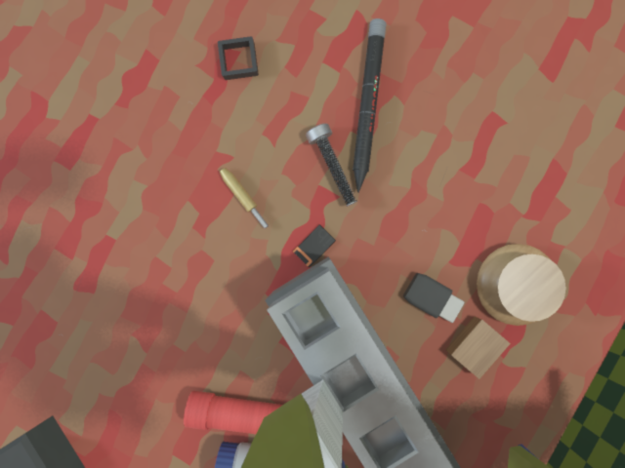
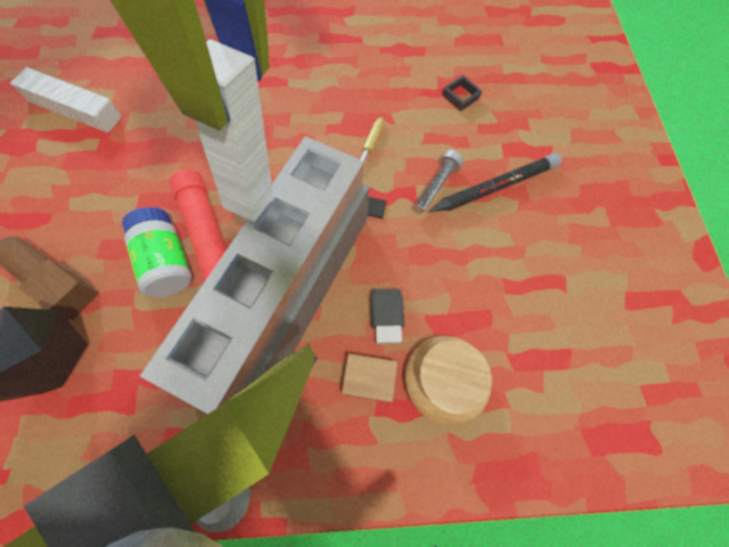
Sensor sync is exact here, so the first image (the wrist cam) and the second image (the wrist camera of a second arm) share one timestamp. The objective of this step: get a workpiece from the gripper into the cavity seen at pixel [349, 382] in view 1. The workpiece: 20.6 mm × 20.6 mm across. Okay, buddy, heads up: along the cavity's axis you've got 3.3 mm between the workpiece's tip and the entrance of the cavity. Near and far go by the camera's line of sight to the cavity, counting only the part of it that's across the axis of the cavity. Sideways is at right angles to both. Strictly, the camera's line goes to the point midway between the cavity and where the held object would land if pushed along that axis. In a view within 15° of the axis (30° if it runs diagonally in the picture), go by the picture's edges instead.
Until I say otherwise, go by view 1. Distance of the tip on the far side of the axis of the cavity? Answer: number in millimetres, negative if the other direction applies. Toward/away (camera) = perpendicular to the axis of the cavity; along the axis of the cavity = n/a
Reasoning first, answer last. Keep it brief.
View 1: tip at (317, 405), cavity at (349, 382)
View 2: tip at (249, 203), cavity at (282, 221)
Let g be the gap along the axis, d the offset away from view 1's camera, and s the offset to the right in view 1
s ≈ -19.4 mm
In view 1 it looks 8.5 mm out along the axis: 0.32 g + 0.94 d + 0.11 s = 8.5
In view 2 it looks 15.4 mm out along the axis: 0.5 g - 0.24 d - 0.83 s = 15.4
Solving: g = 3.5 mm, d = 10.1 mm
=> 10.1
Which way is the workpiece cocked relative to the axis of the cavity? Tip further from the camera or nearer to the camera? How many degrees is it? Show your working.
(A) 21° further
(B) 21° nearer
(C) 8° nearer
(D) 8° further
Tip at (317, 405)
20 mm back along its center line: (315, 414)
If it were straight, that would be at (317, 419)
The difference has a component of 5.6 px nearer to the camera
At about 1.92 px/mm, that's 5.6 / 1.92 = 2.9 mm
Its rear end leans asin(2.9 / 20) = 8° that way, so its tip points further from the camera
=> D
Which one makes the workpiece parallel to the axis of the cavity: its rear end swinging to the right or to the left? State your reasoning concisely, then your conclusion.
Tip at (317, 405)
20 mm back along its center line: (315, 414)
If it were straight, that would be at (317, 419)
The difference has a component of 1.8 px to the left
At about 1.91 px/mm, that's 1.8 / 1.91 = 0.9 mm
Its rear end leans asin(0.9 / 20) = 3° that way, so its tip points to the right
=> Right
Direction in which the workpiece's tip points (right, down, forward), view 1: [0.08, 0.16, 0.98]
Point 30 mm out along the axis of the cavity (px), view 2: (272, 193)
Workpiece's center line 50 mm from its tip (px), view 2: (234, 138)
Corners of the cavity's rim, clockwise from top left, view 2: (275, 199), (307, 214), (289, 243), (256, 228)
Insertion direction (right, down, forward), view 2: [-0.03, 0.36, 0.93]
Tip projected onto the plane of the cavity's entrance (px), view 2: (250, 206)
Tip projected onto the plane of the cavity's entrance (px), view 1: (317, 403)
